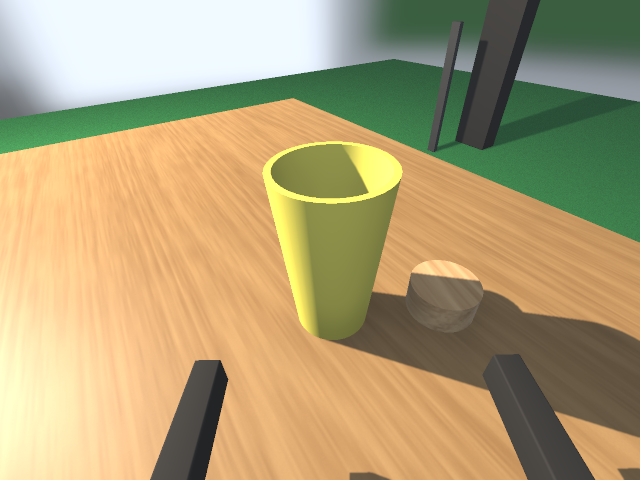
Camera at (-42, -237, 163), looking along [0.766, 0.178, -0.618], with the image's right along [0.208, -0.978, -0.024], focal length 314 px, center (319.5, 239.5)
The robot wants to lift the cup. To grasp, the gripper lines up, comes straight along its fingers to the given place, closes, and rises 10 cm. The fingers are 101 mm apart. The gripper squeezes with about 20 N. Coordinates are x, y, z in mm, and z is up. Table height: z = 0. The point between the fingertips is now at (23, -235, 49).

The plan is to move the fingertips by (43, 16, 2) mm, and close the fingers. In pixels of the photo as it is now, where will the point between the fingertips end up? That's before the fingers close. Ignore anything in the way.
(334, 279)

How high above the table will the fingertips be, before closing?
51 mm

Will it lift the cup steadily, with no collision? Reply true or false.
false

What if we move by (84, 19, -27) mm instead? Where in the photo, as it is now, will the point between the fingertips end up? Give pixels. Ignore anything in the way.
(340, 266)

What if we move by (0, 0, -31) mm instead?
(352, 404)

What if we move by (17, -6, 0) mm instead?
(374, 334)

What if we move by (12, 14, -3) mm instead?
(325, 339)

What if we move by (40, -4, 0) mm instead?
(373, 293)

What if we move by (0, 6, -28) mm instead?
(339, 399)

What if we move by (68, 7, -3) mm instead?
(358, 257)
